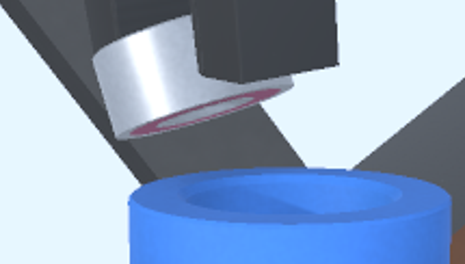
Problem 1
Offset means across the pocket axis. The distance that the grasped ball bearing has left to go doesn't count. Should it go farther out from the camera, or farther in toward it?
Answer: Farther in toward the camera, 19 mm.

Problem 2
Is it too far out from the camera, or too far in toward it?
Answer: Too far out from the camera, 19 mm.

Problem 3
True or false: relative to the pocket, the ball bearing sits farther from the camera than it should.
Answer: True

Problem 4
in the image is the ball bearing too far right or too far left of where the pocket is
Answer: too far left

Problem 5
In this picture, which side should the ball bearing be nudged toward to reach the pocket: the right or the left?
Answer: It should be nudged toward the right.

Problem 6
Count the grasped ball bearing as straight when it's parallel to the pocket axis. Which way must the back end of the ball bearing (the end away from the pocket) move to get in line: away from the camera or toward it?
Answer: Toward it

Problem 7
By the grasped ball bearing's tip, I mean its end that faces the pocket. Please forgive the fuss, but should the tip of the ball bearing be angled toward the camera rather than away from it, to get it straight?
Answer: No

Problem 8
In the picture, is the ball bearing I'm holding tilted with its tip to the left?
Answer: No
